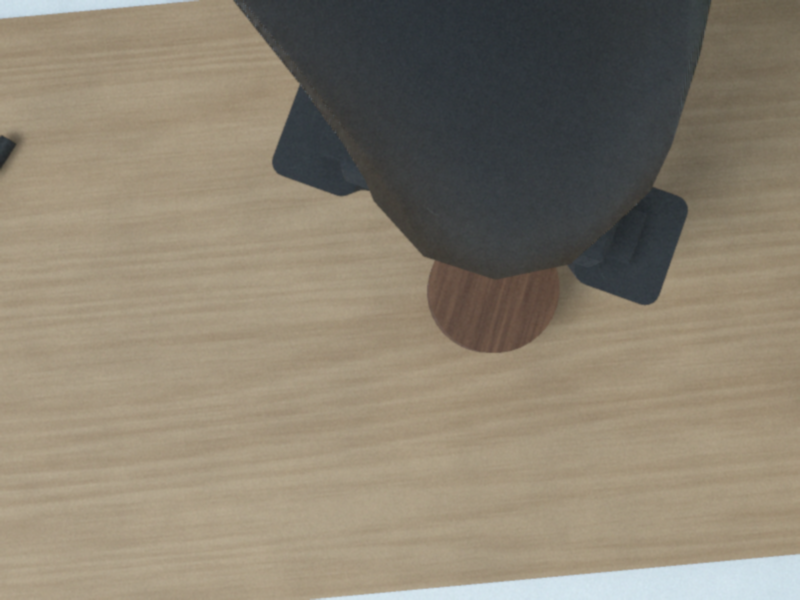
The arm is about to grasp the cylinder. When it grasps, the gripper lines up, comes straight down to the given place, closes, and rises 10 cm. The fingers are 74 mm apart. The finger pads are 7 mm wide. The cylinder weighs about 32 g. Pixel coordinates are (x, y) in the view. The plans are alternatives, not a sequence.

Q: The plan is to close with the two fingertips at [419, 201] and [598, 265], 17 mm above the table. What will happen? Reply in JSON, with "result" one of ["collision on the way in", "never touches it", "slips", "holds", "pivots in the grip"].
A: {"result": "slips"}

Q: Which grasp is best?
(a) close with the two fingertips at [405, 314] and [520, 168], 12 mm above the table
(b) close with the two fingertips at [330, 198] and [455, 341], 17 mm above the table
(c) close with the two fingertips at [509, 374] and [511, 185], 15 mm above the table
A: (c)

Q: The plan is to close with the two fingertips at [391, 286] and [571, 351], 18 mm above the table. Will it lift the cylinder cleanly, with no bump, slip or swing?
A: Yes

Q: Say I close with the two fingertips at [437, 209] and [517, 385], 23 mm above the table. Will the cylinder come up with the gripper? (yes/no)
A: yes

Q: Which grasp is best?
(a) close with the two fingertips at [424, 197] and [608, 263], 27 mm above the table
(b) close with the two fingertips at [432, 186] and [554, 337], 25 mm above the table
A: (b)

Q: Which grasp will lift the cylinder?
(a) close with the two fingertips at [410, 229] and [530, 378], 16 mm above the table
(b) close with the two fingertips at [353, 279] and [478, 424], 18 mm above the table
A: (a)
